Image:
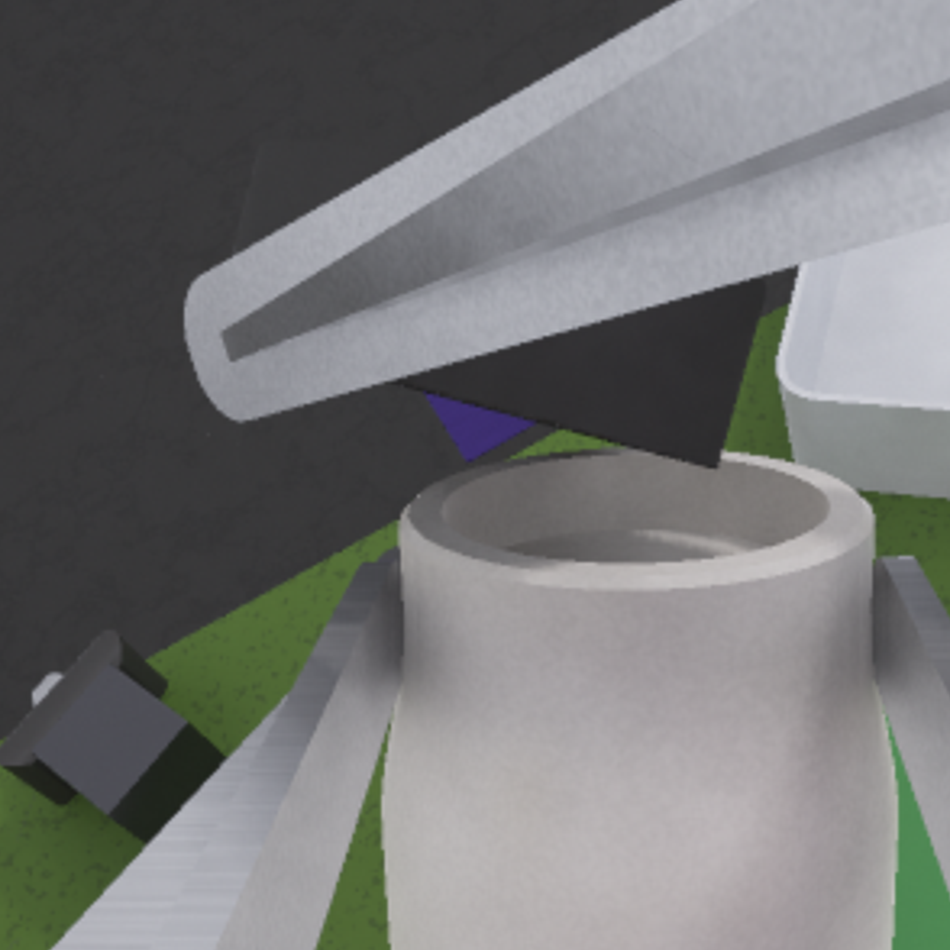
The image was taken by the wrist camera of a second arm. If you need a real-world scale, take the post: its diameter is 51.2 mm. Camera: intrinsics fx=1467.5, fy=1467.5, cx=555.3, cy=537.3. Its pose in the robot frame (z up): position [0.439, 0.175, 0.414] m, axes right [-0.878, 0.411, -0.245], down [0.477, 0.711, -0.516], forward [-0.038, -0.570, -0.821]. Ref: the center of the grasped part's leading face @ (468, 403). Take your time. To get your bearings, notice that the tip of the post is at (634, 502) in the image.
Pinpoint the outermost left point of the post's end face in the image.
(409, 508)
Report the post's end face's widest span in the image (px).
456 px
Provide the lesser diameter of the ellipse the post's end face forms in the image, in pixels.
128 px
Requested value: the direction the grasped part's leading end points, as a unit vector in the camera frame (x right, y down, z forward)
[-0.26, 0.96, 0.07]
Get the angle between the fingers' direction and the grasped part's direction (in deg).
73 degrees
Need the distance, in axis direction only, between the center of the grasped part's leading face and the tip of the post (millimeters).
11 mm
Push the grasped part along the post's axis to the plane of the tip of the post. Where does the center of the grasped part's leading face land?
(472, 498)
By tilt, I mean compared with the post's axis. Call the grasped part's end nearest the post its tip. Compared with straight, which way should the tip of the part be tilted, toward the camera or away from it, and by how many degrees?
Away from the camera, 13°
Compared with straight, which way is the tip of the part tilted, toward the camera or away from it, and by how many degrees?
Toward the camera, 13°
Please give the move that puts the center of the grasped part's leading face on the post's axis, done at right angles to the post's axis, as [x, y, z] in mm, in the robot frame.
[-15.3, 9.4, -2.1]
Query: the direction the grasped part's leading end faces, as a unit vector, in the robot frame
[0.68, 0.54, -0.49]
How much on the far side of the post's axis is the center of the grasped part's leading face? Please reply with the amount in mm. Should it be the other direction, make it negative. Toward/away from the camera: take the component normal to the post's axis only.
3
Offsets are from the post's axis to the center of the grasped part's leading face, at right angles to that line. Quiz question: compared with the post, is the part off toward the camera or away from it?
Away from it
